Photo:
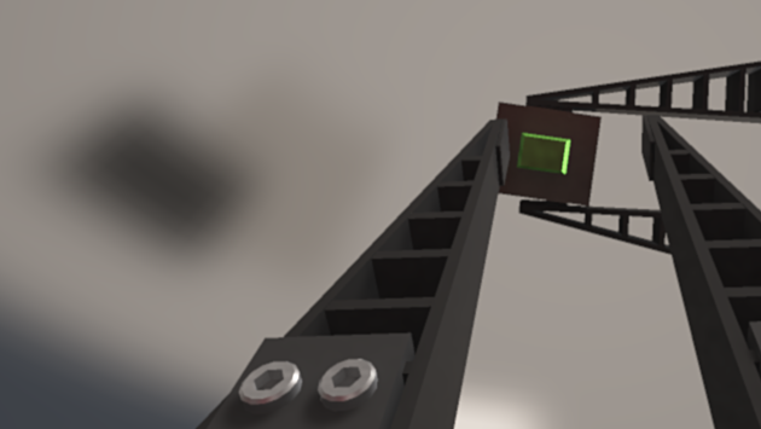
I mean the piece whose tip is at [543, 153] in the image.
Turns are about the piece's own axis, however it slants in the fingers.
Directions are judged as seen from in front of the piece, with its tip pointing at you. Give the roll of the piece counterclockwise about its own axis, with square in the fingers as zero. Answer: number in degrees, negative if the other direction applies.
-5
